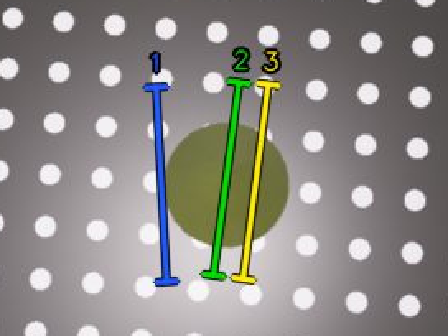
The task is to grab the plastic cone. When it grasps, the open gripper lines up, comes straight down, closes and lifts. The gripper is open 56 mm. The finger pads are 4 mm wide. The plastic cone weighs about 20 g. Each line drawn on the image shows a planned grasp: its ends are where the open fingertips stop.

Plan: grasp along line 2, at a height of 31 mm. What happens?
It's held firmly, and lifts cleanly.
